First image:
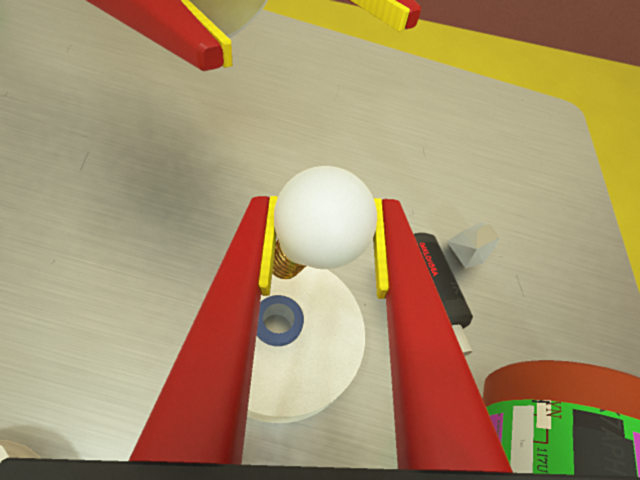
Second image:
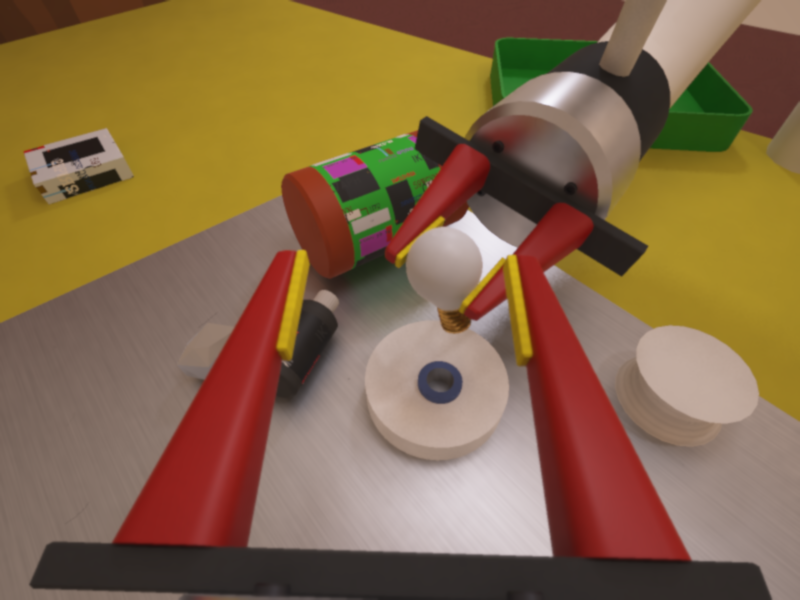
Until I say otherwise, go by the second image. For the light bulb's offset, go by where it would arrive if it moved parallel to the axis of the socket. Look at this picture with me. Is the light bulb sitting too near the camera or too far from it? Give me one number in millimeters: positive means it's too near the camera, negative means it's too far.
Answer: +0.9 mm
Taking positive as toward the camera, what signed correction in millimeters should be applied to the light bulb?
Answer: -0.9 mm
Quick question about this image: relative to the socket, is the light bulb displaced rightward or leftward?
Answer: It's displaced rightward.
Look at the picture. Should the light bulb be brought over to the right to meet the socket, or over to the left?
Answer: left
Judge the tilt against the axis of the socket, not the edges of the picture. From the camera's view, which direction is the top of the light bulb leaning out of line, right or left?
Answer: Left
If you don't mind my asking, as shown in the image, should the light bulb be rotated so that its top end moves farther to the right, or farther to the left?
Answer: Its top end should move 16° farther to the right.
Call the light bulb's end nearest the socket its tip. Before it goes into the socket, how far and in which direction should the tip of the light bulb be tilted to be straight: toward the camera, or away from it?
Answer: 9° away from the camera
